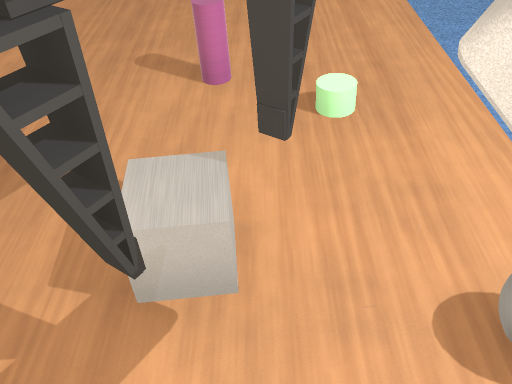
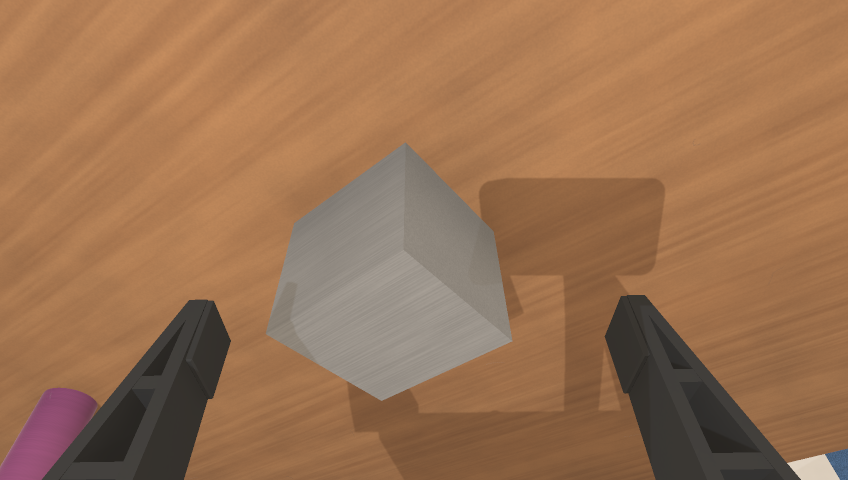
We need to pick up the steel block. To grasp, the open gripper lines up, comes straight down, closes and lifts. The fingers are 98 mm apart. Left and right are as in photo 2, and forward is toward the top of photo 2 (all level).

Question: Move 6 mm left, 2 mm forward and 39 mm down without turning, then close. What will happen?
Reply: It slips out as the fingers close.

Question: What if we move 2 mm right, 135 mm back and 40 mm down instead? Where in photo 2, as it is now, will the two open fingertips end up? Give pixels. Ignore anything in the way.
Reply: [322, 426] and [522, 423]
